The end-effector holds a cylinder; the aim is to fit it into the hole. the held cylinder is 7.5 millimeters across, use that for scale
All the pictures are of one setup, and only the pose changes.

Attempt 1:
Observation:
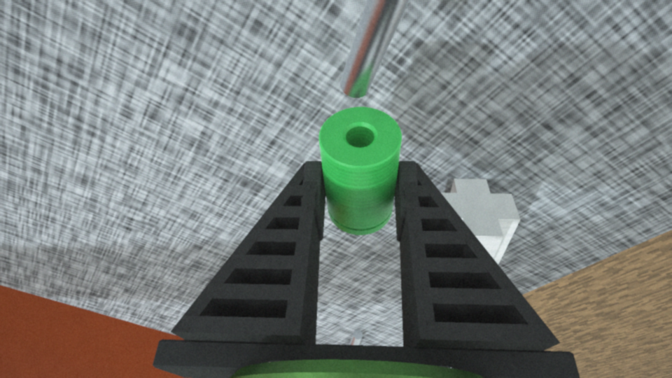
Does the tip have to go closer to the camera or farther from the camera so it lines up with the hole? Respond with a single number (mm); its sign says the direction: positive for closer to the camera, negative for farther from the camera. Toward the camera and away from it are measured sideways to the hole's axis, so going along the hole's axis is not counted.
5.6

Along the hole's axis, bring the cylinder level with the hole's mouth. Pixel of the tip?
[355, 119]

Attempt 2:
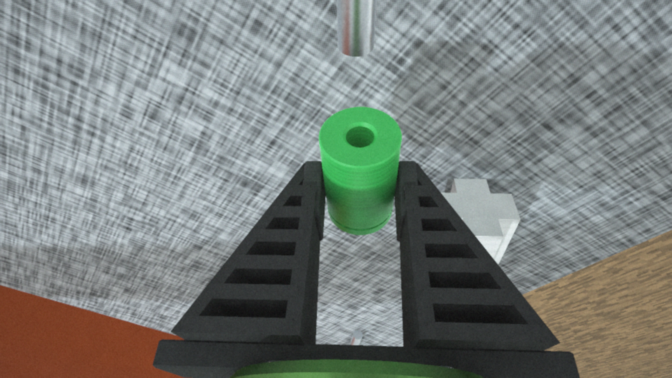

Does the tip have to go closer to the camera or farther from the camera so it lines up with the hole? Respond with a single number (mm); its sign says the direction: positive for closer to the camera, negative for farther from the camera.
-1.1

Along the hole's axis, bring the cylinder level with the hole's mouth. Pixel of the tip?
[356, 137]

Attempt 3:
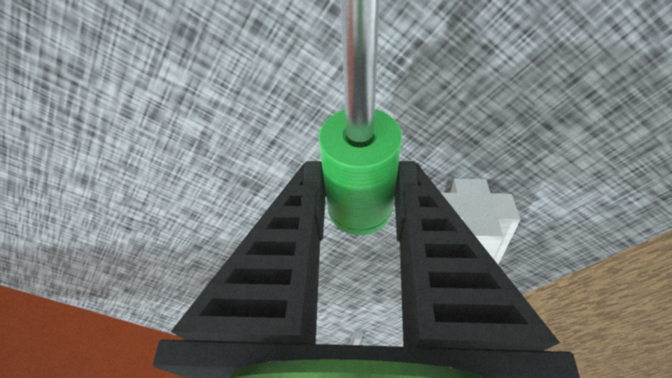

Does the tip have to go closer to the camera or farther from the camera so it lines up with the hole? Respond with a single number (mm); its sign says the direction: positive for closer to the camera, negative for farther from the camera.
0.0

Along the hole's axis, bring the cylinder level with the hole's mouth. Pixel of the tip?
[360, 134]
